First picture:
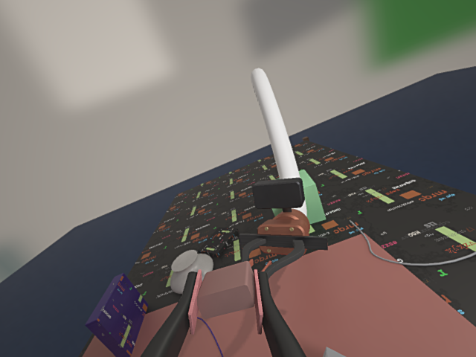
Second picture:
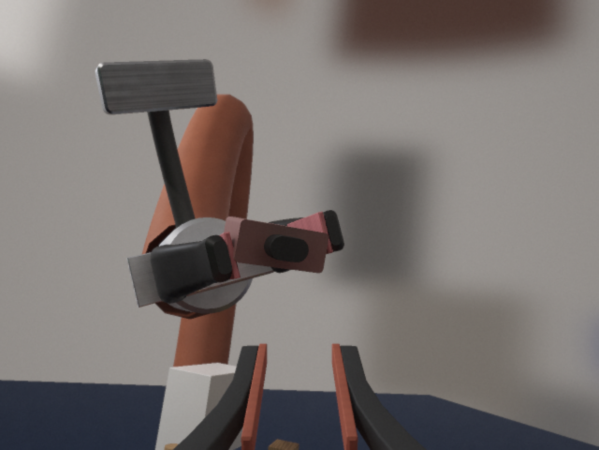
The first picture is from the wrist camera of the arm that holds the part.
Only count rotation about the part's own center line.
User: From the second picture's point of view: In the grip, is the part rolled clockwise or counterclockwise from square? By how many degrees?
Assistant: clockwise, 21°
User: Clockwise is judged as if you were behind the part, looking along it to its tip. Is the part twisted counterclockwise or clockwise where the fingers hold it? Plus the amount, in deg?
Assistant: counterclockwise, 21°
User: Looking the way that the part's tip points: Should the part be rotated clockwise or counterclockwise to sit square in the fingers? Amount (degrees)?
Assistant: clockwise, 21°
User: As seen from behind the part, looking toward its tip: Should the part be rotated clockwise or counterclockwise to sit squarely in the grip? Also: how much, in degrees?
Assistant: clockwise, 21°
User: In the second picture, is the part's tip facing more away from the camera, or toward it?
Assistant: toward
